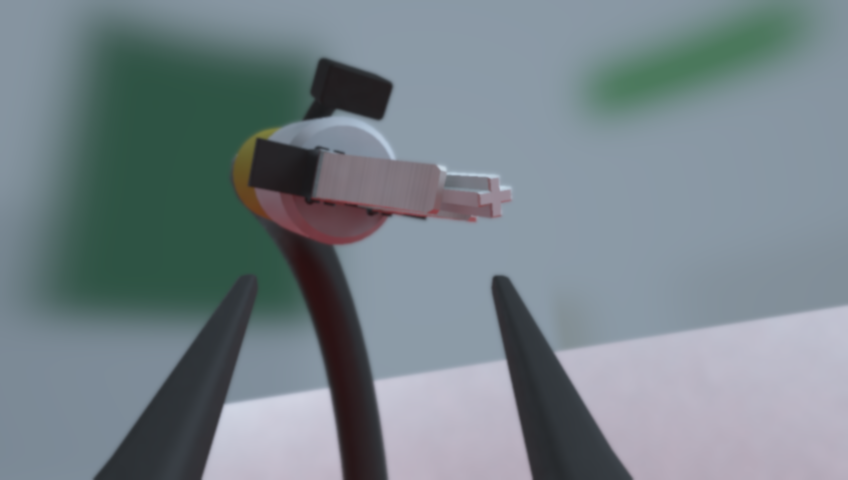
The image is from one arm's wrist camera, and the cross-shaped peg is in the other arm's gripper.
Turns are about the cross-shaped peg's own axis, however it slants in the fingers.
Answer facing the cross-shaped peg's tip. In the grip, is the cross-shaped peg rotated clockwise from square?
No

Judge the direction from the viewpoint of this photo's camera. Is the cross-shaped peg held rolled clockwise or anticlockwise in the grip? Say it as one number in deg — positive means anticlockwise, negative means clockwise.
+19
